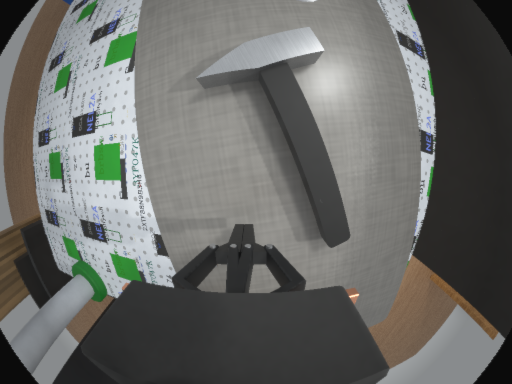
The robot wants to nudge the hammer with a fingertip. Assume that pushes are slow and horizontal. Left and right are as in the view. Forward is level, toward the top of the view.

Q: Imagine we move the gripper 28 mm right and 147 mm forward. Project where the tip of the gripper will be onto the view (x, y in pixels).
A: (274, 72)

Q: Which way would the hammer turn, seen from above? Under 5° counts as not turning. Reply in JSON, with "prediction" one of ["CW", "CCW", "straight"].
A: {"prediction": "CCW"}
